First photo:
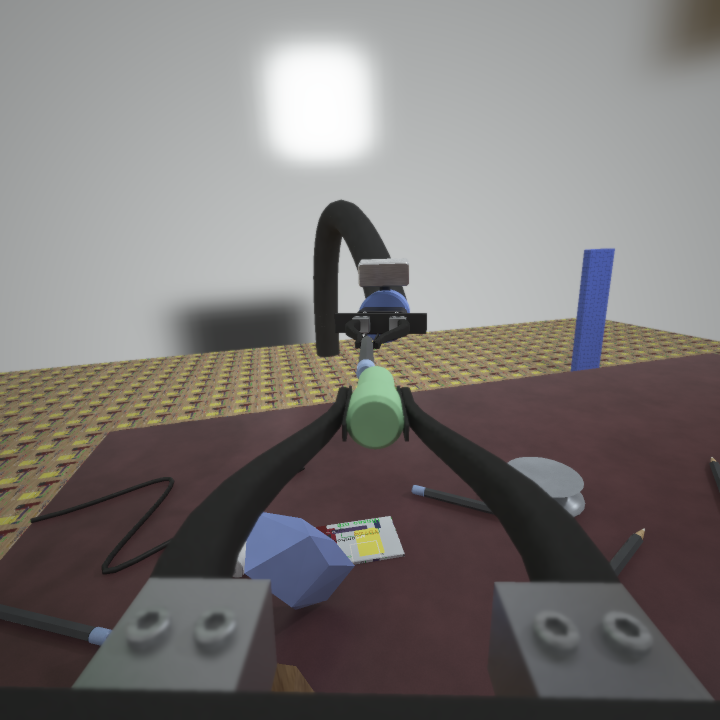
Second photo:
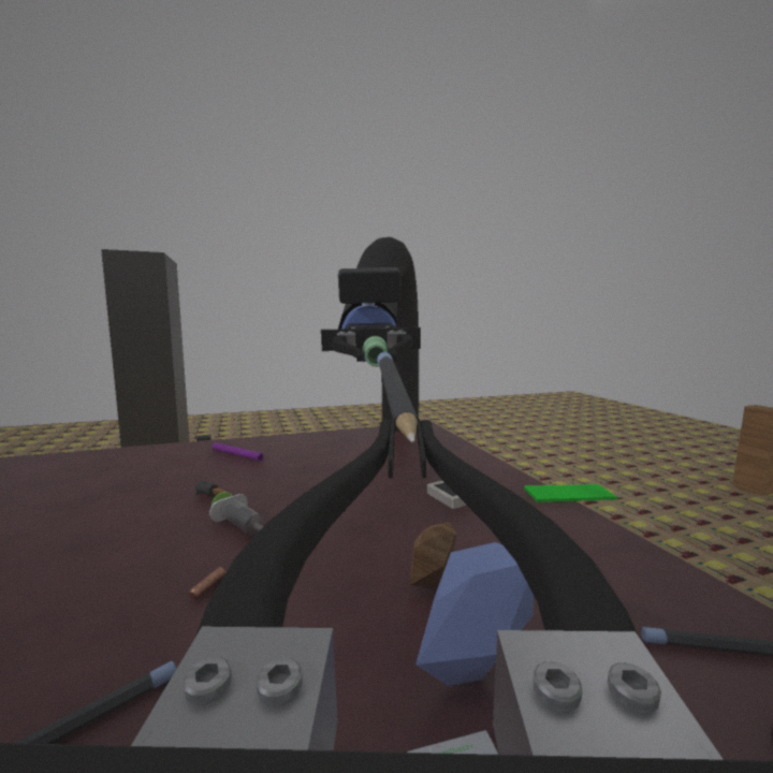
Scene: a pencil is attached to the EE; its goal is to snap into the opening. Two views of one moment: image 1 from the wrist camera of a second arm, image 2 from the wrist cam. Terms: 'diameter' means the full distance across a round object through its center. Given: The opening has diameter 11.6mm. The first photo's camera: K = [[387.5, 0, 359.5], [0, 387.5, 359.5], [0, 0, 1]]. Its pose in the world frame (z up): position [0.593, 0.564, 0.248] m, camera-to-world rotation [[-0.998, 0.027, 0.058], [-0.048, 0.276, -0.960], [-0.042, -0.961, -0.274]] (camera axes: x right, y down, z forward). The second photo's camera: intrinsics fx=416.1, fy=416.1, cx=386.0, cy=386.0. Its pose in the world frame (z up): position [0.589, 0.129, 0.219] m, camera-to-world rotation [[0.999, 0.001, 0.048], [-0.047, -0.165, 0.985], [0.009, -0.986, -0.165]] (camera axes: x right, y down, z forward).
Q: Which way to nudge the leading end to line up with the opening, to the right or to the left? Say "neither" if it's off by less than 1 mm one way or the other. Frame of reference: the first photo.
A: Right

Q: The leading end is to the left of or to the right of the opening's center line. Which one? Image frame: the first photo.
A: Left

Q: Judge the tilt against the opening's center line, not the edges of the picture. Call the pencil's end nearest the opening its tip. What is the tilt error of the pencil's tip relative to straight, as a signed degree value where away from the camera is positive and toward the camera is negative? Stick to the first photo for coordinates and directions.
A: -3°

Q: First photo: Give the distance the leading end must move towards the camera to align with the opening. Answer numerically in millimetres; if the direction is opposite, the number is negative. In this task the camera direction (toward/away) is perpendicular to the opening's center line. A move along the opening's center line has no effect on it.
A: 0.4

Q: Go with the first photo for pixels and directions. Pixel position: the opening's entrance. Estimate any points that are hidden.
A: (376, 383)

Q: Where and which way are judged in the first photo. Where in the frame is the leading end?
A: (365, 373)

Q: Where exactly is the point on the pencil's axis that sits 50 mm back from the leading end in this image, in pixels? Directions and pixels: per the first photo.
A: (366, 355)

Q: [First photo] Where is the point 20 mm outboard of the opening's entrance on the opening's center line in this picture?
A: (376, 371)

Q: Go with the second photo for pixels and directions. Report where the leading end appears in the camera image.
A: (384, 359)

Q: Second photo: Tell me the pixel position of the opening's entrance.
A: (376, 355)

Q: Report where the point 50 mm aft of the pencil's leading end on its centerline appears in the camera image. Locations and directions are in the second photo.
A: (391, 378)

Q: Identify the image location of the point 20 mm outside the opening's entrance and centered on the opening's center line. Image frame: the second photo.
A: (377, 360)

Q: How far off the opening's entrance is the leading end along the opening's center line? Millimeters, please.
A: 15.6 mm

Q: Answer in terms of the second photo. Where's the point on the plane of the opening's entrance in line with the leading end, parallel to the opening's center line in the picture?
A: (383, 355)

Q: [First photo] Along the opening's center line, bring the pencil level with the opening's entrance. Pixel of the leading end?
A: (364, 383)

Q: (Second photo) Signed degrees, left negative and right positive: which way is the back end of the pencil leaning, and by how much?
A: +2°

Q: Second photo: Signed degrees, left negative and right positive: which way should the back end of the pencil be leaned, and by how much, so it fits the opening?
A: -2°
